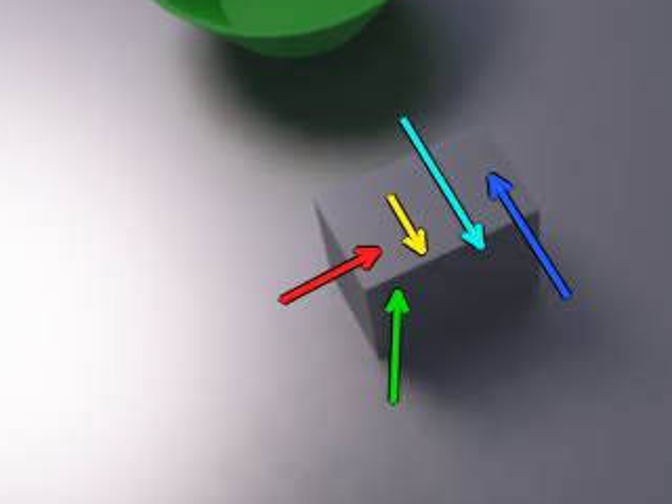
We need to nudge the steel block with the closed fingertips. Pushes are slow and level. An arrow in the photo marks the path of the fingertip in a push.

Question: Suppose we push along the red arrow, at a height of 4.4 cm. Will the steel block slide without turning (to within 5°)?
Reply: Yes

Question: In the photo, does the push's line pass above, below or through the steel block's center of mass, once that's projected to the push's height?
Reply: Through it

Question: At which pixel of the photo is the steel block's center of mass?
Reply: [430, 242]

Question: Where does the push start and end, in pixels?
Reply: From [283, 300] to [376, 251]
